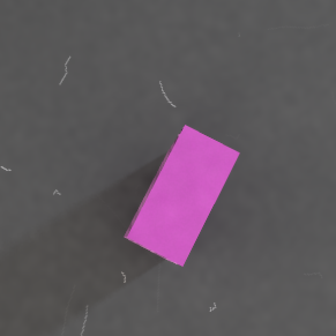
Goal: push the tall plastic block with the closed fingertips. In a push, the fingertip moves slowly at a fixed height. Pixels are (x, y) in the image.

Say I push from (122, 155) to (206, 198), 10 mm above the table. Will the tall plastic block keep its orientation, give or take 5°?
No
